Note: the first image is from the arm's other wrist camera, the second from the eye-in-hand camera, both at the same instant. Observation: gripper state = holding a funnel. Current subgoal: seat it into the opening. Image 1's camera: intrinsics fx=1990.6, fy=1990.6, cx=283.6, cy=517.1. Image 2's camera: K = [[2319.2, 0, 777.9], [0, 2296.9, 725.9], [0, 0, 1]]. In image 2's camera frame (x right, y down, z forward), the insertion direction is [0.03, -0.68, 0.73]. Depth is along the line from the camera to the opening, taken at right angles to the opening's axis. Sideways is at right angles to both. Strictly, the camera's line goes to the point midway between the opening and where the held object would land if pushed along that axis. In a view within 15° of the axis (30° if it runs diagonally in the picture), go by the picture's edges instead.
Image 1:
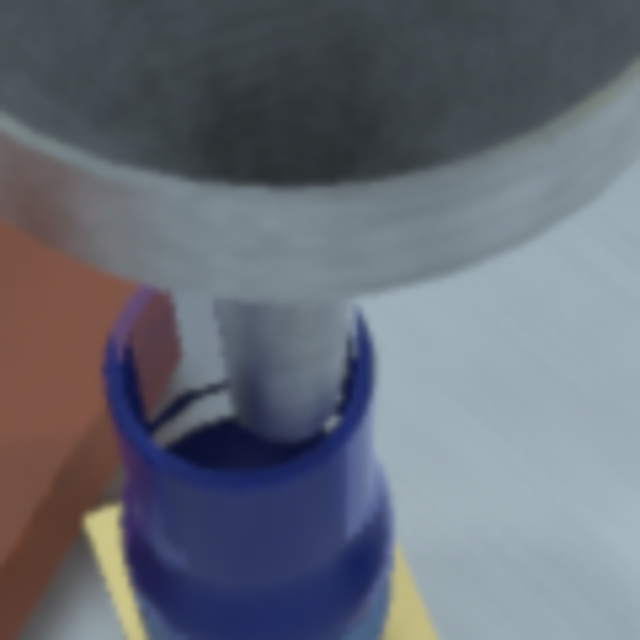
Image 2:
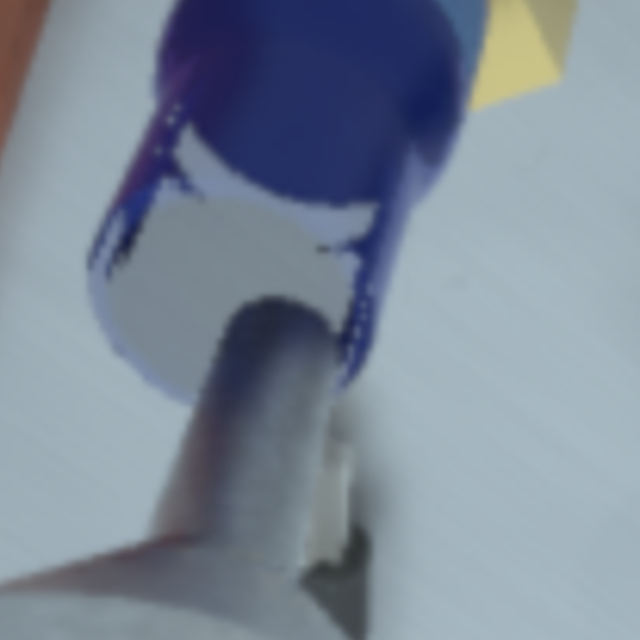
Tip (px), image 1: [284, 390]
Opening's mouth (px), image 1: [238, 364]
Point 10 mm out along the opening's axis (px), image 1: [232, 311]
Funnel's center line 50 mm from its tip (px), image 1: [284, 48]
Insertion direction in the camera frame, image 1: [0.03, 0.37, 0.93]
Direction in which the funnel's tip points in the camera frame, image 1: [0.00, 0.37, 0.93]
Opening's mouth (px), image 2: [231, 305]
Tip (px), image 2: [282, 344]
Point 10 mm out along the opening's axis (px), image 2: [206, 373]
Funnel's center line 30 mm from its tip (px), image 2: [219, 567]
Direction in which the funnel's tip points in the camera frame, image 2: [0.00, -0.68, 0.73]
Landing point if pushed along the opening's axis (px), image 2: [284, 337]
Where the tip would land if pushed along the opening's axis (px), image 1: [284, 395]

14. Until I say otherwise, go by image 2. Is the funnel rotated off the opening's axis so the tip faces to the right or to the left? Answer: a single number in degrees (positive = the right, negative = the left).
-2

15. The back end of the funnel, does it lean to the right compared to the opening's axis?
Yes

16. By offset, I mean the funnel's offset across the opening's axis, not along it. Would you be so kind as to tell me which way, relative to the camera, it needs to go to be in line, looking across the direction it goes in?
Toward the camera

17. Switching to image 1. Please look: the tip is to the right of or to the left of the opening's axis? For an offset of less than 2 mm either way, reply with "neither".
Right

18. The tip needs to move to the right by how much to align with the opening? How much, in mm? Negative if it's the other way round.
-3.7
